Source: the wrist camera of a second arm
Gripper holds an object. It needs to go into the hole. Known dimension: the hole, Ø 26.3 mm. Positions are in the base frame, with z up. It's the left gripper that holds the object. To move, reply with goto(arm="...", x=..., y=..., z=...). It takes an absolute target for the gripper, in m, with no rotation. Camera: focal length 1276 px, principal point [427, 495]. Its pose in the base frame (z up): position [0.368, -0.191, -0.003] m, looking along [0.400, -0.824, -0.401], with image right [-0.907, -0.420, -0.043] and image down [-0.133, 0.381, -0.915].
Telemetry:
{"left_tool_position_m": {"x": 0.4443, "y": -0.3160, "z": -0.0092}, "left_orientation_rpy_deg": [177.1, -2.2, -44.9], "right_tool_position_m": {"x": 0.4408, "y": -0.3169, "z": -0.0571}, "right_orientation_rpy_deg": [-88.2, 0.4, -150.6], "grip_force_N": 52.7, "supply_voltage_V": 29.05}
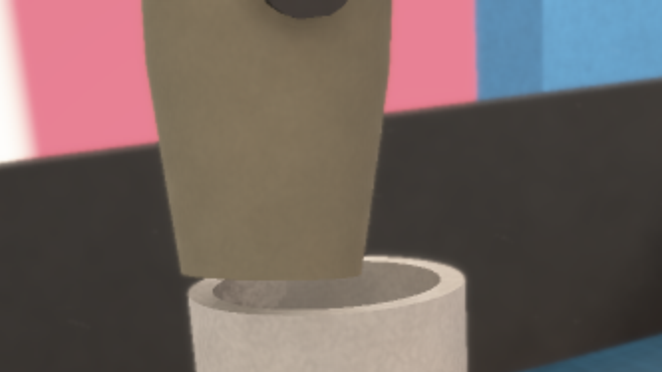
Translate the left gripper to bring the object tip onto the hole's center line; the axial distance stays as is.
goto(arm="left", x=0.4418, y=-0.3236, z=-0.0095)
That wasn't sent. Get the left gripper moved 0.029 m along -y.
goto(arm="left", x=0.4443, y=-0.3450, z=-0.0092)
